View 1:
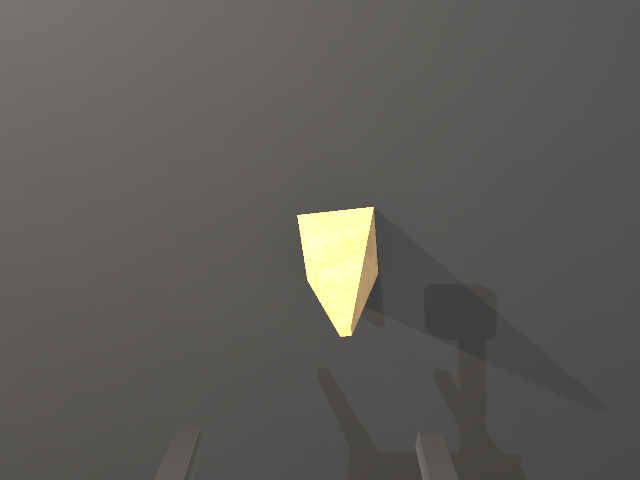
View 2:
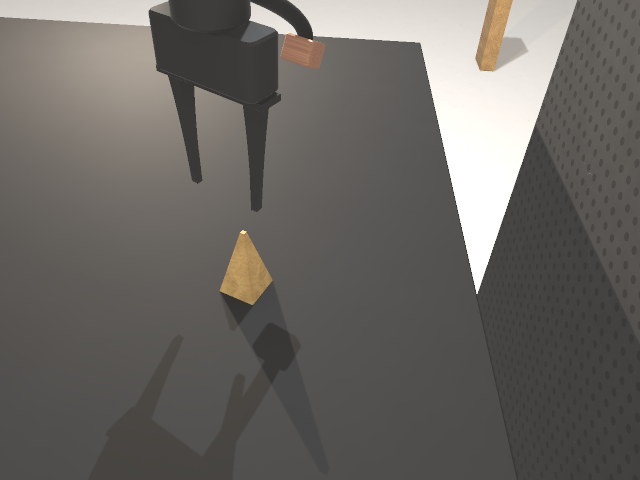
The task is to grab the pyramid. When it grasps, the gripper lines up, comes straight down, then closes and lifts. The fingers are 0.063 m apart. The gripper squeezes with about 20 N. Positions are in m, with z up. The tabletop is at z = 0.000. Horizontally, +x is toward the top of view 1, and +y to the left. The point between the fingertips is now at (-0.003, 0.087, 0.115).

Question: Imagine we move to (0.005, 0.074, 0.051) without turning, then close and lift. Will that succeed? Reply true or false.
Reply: true

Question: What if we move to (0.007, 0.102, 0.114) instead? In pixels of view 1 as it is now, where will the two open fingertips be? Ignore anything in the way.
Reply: (148, 408) and (369, 411)

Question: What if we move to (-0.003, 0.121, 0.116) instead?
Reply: (87, 436) and (302, 440)
